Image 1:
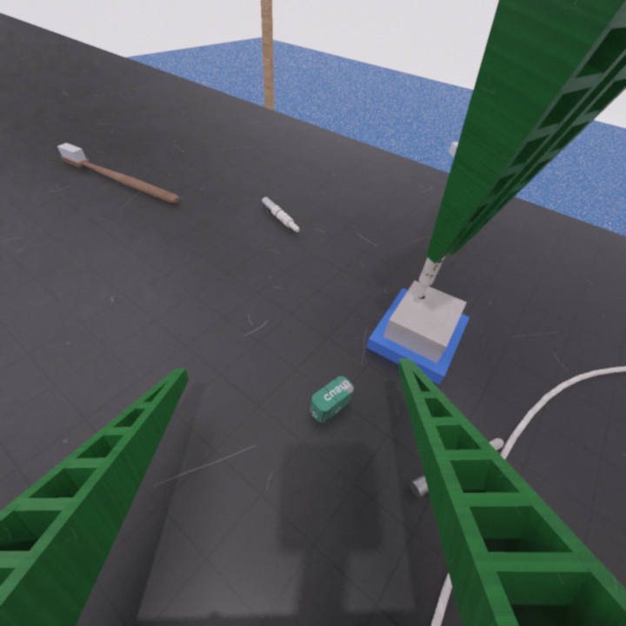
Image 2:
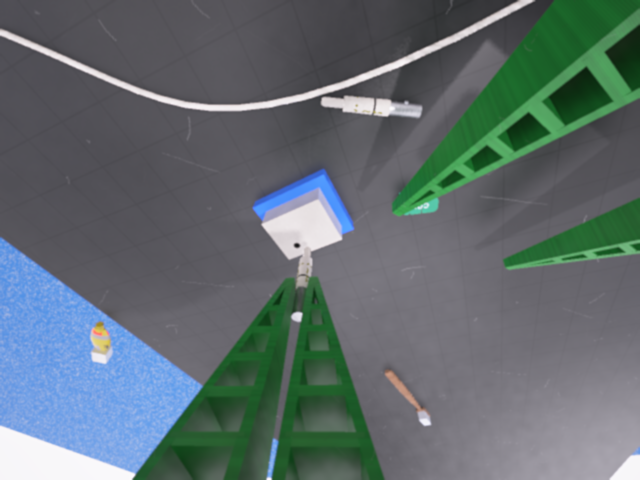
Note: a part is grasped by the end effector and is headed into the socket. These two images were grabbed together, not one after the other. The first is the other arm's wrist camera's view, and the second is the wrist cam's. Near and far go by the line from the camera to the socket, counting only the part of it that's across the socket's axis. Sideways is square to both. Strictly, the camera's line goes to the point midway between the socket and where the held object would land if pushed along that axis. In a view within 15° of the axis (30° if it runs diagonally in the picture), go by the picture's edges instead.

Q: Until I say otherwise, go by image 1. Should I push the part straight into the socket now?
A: Not yet. Shift the part 0.1 cm right and 0.8 cm away from the camera. Then slide it straight in.
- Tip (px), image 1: (419, 296)
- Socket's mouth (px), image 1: (421, 296)
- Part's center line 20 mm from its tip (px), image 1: (431, 267)
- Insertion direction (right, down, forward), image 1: [-0.06, 0.66, 0.75]
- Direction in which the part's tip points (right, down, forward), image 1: [-0.08, 0.66, 0.75]
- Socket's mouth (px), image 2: (297, 245)
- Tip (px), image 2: (307, 248)
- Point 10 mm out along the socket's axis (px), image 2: (295, 256)
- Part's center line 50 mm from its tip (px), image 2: (298, 317)
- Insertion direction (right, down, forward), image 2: [0.03, -0.62, 0.79]
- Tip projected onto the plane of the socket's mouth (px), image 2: (308, 241)
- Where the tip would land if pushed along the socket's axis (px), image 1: (415, 304)
